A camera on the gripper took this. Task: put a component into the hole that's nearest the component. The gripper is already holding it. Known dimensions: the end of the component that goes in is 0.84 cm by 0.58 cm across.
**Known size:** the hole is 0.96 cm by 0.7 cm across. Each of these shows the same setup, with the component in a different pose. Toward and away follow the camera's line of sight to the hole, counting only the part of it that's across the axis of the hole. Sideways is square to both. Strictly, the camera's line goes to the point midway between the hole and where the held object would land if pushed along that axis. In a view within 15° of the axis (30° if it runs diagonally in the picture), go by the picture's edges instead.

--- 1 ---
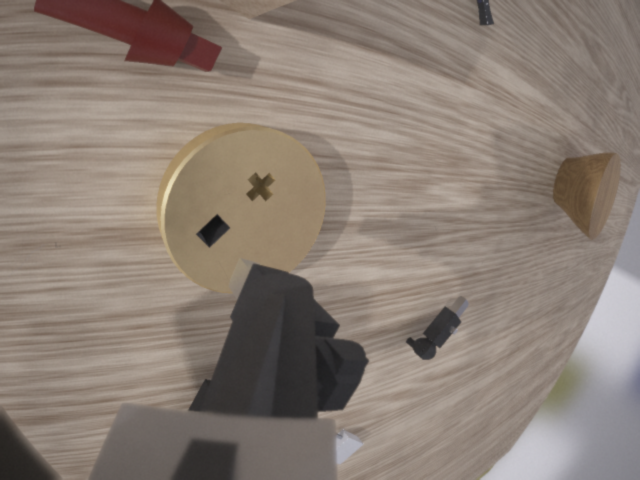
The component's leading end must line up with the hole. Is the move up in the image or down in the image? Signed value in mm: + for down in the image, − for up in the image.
+0.1

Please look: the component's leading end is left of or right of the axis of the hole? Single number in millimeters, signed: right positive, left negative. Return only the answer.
-0.2

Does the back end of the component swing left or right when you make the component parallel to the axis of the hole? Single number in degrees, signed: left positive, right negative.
0

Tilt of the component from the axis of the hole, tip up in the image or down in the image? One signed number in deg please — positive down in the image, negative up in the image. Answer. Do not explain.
0

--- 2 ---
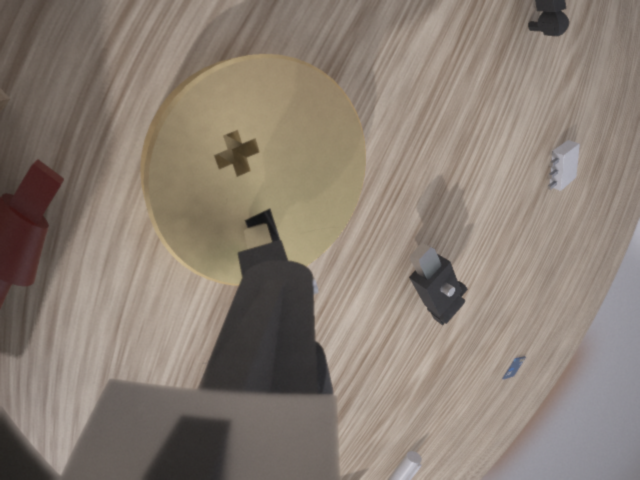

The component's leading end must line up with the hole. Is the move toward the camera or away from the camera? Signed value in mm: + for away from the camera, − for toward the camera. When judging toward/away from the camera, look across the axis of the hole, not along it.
+0.8

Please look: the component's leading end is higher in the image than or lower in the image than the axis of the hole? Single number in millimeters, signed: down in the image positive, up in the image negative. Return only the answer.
+1.9

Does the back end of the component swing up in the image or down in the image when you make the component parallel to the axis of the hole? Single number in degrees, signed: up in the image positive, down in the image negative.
+19

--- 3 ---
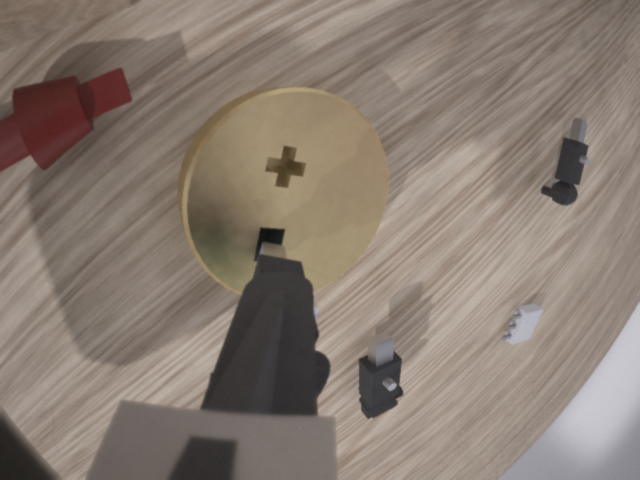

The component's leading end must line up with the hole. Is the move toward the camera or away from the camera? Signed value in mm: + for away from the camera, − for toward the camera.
-0.2

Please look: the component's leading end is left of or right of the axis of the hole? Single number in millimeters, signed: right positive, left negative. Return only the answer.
-1.5

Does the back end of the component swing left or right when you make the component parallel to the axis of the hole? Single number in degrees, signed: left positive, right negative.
-18

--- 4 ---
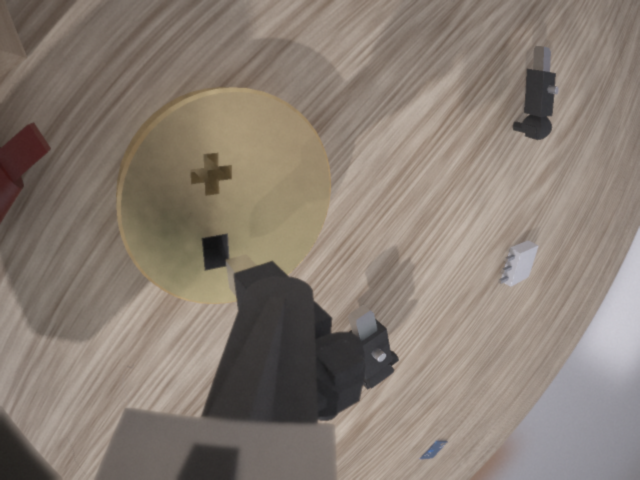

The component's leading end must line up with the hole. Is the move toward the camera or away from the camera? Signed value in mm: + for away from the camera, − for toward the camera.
-3.0

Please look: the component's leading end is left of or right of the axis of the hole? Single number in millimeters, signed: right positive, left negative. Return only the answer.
+1.8

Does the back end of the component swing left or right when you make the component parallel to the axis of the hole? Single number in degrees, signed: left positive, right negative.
+3

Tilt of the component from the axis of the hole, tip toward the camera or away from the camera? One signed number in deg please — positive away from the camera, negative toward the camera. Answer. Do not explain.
-5
